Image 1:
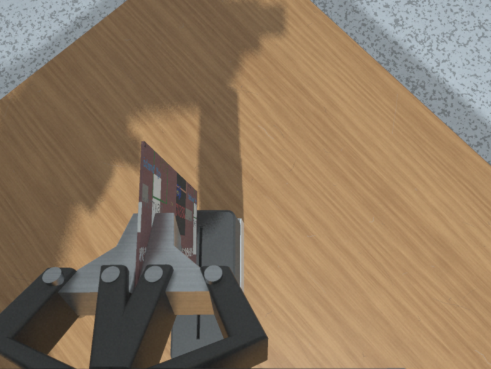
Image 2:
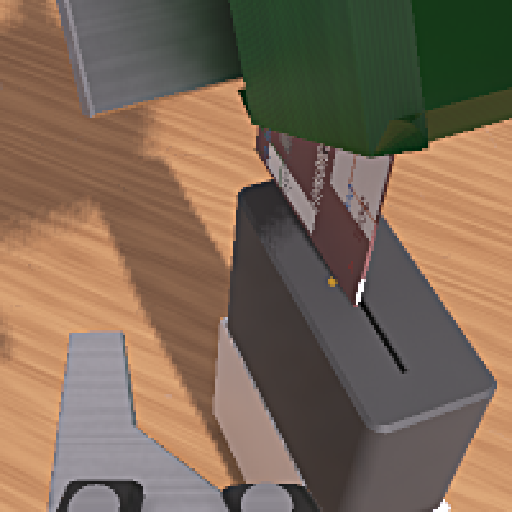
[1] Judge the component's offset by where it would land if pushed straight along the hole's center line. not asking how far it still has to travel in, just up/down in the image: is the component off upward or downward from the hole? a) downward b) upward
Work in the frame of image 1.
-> b
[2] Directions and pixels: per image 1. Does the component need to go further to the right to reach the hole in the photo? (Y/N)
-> Y
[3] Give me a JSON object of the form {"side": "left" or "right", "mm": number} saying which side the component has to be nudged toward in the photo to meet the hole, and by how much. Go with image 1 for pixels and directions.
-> {"side": "right", "mm": 2.3}
